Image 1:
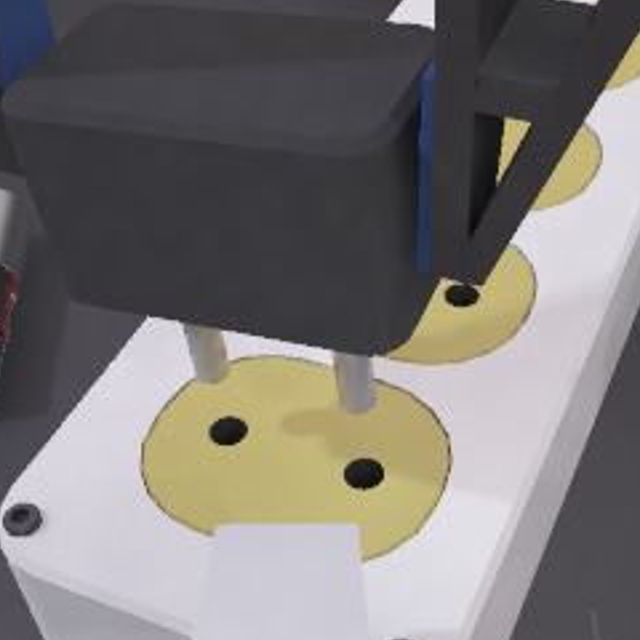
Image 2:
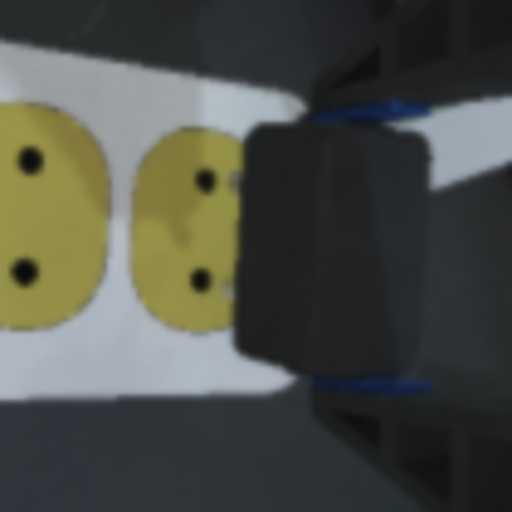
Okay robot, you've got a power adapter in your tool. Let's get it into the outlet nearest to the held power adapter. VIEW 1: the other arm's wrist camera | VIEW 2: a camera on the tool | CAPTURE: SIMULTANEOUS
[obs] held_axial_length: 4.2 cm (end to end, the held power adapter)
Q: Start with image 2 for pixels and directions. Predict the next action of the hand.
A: Swing the power adapter's back end 4.3° toward the top of the picture, pivoting on its tip. Roll it 2.3° clockwise, as seen from its back end. Shift the power adapter 0.7 mm toward the top of the picture and 0.6 mm further from the camera. Then guide it straight in.
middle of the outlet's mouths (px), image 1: (294, 451)
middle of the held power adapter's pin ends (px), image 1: (284, 388)
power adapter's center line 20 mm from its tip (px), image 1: (257, 253)
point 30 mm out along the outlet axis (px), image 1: (273, 267)
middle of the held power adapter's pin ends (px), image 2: (232, 234)
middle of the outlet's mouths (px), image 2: (203, 230)
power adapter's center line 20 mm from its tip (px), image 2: (295, 243)
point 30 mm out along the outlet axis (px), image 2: (298, 230)
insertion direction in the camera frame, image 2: [-0.64, -0.03, 0.77]
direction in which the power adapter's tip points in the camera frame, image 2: [-0.62, -0.11, 0.78]
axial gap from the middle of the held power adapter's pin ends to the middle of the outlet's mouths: 10.6 mm
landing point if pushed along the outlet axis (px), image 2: (201, 234)
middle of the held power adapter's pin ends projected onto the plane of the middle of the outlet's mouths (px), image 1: (291, 447)
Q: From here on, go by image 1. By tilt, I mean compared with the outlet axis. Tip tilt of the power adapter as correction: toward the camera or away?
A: As correction, the tip should be tilted 3.0° away from the camera.
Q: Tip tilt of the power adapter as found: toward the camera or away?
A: As found, the tip is tilted 3.0° toward the camera.
